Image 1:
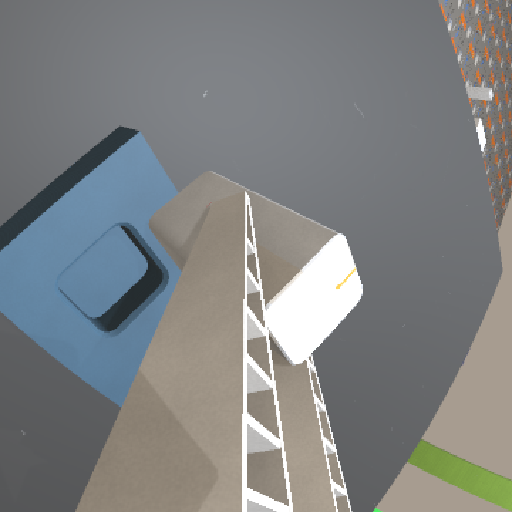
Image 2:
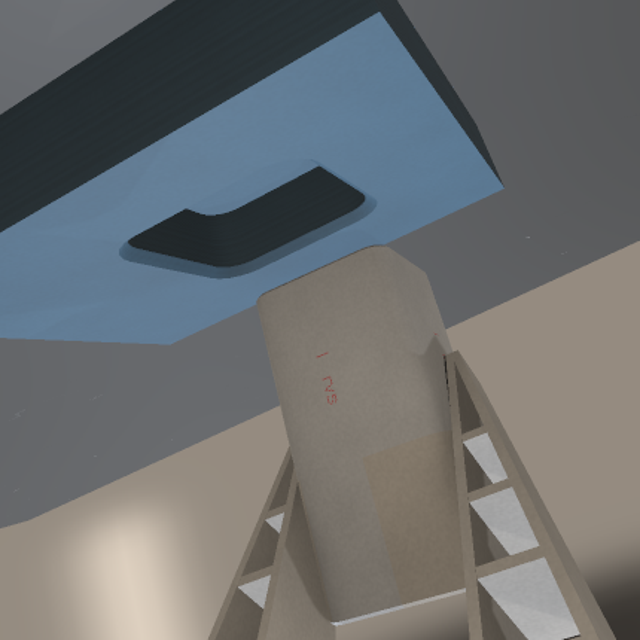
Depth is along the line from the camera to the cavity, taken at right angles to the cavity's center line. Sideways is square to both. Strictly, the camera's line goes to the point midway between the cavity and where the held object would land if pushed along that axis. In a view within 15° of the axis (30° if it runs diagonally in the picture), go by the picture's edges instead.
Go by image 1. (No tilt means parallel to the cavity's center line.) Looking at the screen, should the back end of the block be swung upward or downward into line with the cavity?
upward
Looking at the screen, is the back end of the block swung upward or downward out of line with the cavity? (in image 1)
downward
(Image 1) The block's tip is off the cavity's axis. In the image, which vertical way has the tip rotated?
Up
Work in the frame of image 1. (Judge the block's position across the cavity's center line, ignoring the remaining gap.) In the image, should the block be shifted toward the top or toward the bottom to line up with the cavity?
Toward the bottom
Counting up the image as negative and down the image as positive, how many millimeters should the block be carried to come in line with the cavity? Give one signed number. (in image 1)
+41.1 mm
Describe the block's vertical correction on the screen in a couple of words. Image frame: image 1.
Move it down
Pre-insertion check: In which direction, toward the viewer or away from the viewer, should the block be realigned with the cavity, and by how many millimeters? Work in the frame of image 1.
Toward the viewer, 13.5 mm
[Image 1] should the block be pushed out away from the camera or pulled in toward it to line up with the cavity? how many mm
pulled in toward the camera, 13.5 mm
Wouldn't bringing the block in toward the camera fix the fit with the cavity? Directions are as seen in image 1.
Yes
